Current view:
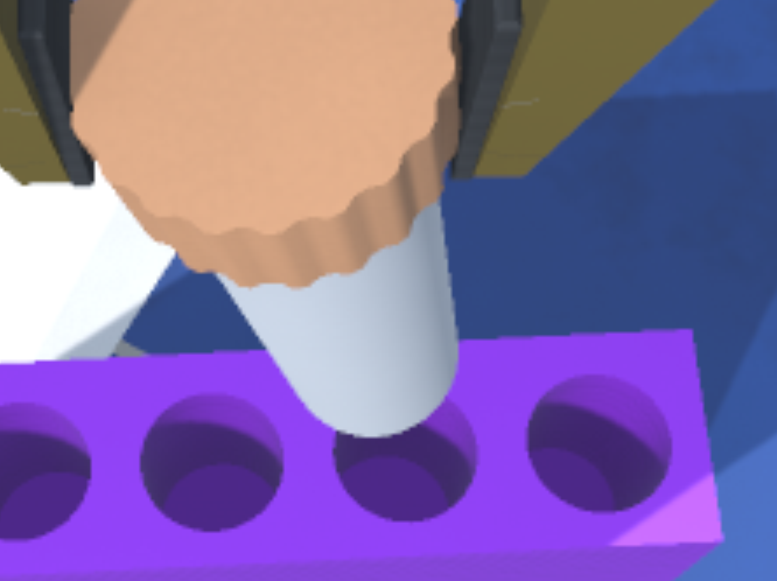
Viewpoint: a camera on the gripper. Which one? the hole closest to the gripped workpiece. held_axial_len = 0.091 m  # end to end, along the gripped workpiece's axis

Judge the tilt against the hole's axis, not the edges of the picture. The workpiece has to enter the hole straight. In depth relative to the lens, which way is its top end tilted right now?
Toward the lens

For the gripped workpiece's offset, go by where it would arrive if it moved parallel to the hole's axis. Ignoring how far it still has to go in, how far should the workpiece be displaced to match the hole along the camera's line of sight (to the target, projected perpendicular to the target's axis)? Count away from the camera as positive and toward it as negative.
+1.8 mm

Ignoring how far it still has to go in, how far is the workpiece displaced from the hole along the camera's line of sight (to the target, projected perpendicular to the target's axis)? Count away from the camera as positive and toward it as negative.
-1.8 mm

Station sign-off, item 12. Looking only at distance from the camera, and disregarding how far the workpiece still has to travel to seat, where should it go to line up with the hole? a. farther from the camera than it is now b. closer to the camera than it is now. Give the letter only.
a

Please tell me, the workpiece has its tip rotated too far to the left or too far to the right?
Too far to the right.

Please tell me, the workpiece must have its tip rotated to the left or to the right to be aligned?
To the left.

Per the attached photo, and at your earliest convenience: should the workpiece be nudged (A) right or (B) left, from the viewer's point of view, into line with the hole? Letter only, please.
A

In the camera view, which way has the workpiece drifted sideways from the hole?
To the left
